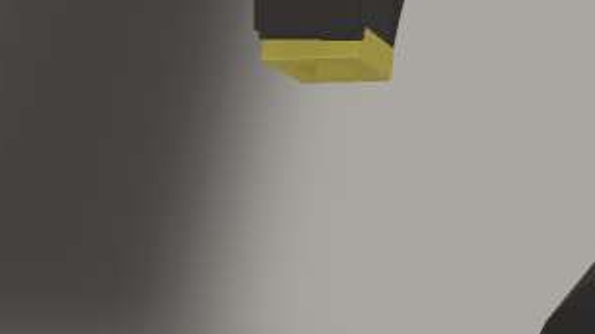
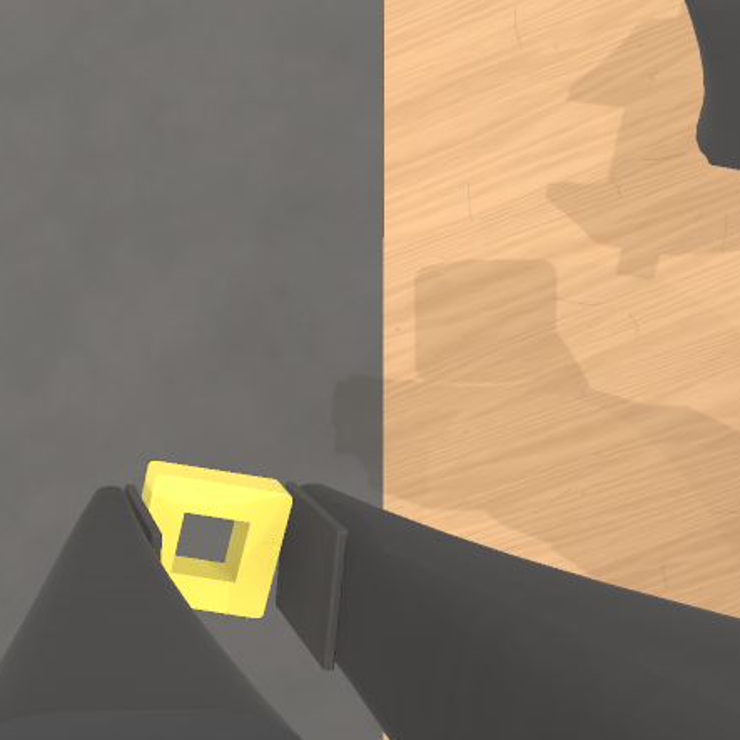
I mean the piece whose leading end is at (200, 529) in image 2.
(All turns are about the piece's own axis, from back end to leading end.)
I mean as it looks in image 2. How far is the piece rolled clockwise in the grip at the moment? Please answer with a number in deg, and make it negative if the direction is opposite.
+9

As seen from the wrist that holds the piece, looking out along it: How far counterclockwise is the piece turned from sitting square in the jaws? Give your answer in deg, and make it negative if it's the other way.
-9

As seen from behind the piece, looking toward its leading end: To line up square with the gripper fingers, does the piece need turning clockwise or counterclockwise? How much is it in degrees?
9° counterclockwise

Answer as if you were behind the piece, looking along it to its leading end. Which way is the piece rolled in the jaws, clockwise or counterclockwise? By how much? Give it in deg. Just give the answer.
9° clockwise
